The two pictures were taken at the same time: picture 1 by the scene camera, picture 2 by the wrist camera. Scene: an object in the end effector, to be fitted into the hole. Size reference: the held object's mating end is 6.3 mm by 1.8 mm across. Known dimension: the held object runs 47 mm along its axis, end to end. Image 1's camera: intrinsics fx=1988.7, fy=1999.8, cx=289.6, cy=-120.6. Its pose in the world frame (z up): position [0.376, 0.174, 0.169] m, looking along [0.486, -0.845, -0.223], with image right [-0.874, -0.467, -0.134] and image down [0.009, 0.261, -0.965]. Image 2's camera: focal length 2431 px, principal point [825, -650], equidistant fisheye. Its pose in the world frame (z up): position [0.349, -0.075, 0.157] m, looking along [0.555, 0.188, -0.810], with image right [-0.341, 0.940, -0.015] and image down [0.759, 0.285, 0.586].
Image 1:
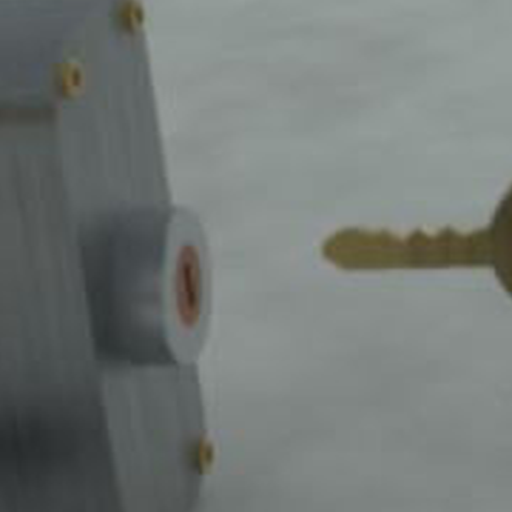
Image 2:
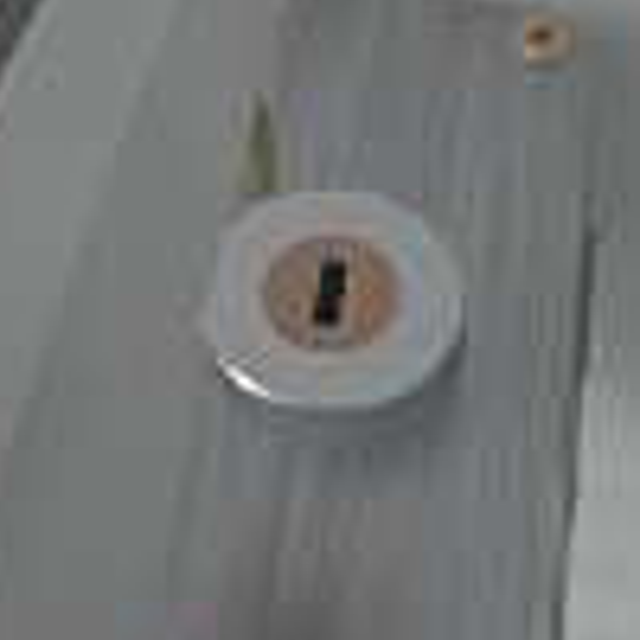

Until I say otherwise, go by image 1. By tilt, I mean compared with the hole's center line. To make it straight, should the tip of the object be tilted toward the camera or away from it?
The tip should be tilted 6° away from the camera.

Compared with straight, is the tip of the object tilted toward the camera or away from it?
The tip is tilted 6° toward the camera.

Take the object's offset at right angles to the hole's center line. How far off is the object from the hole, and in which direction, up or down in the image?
5 mm up

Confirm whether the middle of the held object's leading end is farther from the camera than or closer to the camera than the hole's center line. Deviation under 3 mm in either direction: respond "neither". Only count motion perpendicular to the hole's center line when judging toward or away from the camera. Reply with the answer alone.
neither
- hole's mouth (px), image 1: [188, 285]
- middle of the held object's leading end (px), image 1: [323, 248]
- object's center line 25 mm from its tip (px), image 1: [492, 244]
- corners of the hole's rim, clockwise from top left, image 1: [187, 260], [194, 302], [189, 309], [183, 267]
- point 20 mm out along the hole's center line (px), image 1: [317, 282]
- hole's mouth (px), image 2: [330, 293]
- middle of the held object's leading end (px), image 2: [262, 191]
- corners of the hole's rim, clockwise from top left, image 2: [322, 259], [349, 262], [338, 328], [311, 324]
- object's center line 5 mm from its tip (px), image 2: [252, 153]
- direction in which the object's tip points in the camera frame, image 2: [0.00, 0.84, 0.55]
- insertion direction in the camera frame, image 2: [-0.10, 0.80, 0.58]
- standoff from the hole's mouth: 21 mm
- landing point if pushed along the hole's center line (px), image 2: [279, 321]
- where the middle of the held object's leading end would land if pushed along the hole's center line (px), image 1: [192, 251]

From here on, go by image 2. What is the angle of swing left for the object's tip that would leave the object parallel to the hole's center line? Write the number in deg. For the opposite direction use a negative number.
5
